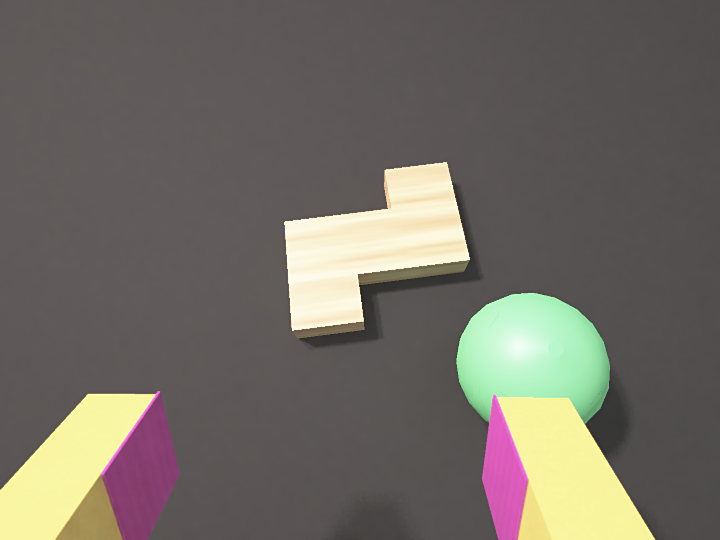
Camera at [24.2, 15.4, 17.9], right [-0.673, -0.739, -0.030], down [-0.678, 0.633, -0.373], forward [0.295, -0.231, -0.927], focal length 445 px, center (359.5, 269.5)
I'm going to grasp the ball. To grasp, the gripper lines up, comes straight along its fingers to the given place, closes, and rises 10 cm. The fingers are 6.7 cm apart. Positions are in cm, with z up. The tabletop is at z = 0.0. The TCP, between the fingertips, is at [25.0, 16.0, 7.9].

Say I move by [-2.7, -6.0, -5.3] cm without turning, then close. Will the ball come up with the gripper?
Yes.
